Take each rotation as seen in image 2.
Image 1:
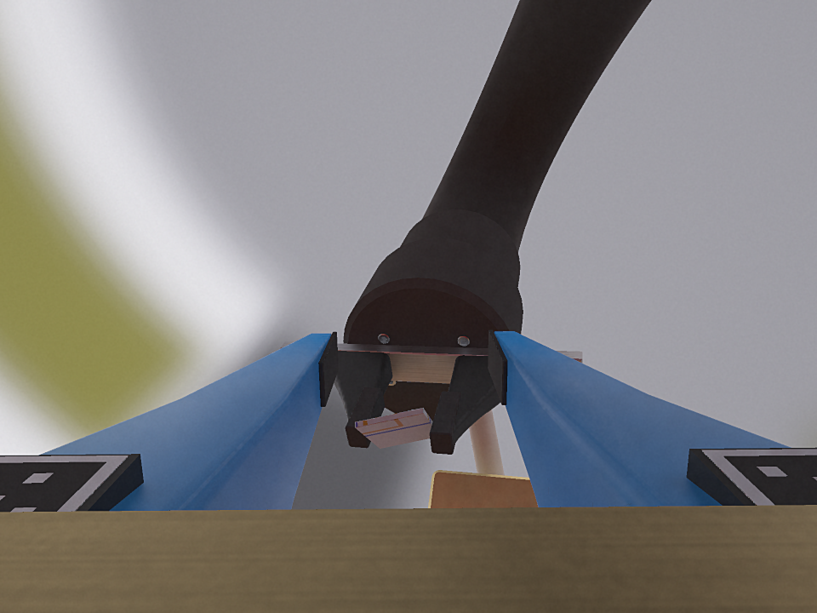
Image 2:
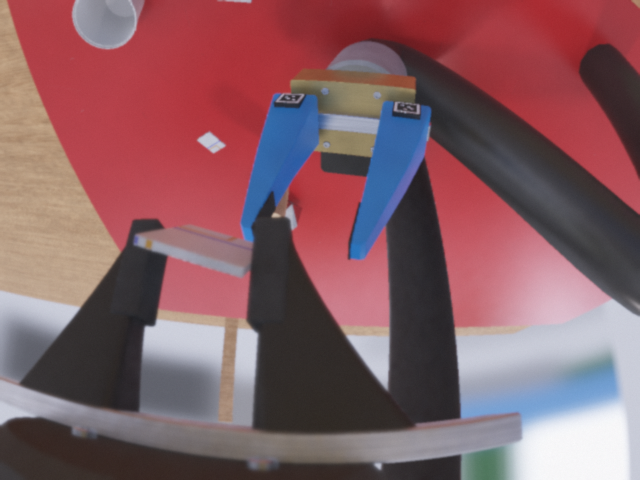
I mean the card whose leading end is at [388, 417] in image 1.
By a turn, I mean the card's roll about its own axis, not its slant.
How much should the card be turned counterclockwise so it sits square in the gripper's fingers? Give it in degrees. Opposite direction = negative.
15.5
